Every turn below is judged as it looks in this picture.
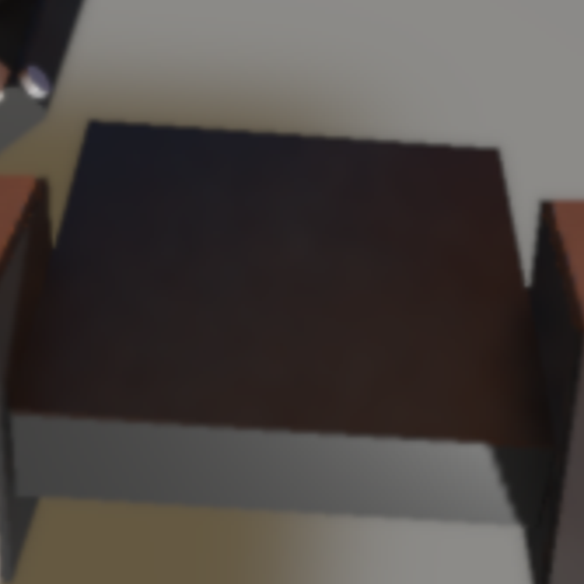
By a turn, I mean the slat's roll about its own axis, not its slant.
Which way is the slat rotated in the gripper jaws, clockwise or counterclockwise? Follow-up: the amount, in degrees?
Clockwise, 2°
